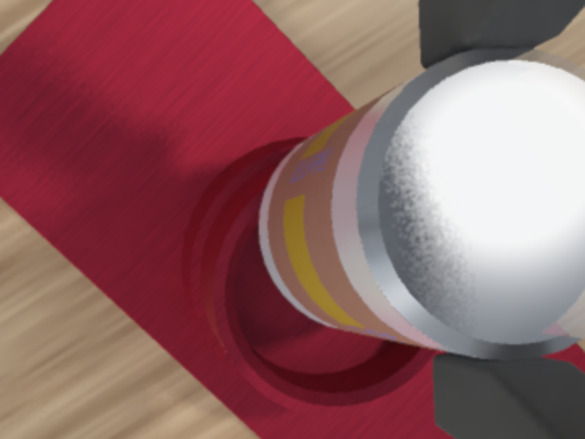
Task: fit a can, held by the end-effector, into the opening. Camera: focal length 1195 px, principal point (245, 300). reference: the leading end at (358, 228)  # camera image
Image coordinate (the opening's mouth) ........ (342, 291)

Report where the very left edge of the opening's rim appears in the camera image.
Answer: (235, 294)
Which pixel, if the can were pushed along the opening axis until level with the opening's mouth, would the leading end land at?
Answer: (351, 224)
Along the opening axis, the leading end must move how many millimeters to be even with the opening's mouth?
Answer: 5 mm
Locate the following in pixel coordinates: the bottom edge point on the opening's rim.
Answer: (341, 395)
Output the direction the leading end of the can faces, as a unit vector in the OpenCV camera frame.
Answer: [-0.14, -0.02, 0.99]
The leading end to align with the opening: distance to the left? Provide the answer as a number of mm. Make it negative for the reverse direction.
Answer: +1
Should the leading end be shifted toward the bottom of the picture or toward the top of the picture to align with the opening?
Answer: down
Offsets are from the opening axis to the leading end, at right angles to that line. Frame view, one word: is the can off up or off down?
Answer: up
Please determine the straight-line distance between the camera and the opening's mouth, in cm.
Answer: 21.8 cm
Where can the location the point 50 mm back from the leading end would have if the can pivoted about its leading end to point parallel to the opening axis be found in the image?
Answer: (453, 277)
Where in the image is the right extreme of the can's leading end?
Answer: (446, 226)
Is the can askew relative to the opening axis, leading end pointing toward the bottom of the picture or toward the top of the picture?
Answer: down
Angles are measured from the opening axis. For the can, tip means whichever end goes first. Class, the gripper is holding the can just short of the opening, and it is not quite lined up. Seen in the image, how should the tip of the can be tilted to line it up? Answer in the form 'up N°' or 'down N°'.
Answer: up 9.8°
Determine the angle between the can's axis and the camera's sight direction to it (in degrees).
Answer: 13.7°
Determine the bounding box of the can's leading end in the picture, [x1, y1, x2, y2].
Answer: [268, 136, 446, 319]
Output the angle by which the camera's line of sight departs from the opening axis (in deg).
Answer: 17.7°
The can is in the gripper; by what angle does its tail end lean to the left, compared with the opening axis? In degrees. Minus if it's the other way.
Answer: +1.2
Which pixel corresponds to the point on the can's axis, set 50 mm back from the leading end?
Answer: (446, 213)
